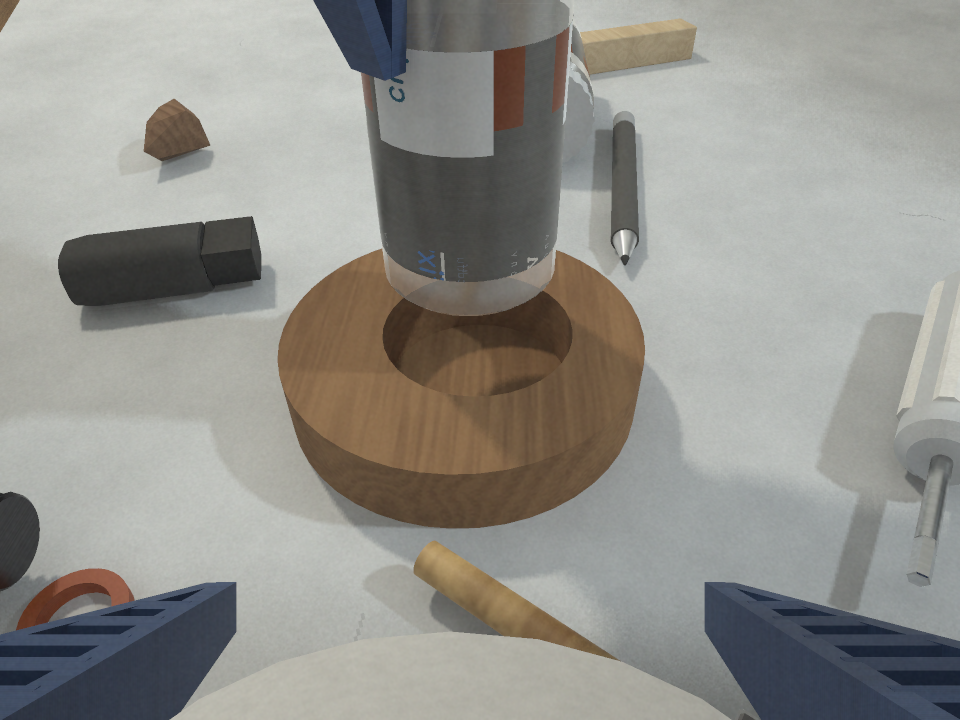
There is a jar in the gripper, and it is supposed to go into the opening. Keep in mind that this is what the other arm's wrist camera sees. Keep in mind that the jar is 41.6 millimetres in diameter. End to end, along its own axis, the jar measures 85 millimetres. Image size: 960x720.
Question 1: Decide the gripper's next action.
Shift the jar 2.9 mm toward the camera. Then guide it straight in.
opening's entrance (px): (477, 329)
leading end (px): (470, 268)
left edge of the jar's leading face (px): (394, 270)
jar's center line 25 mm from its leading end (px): (467, 176)
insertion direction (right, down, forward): [0.01, 0.74, 0.67]
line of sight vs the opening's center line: 50 degrees
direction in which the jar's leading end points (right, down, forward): [0.01, 0.74, 0.67]
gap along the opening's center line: 17.1 mm
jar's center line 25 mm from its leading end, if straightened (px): (467, 175)
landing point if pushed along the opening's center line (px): (471, 322)
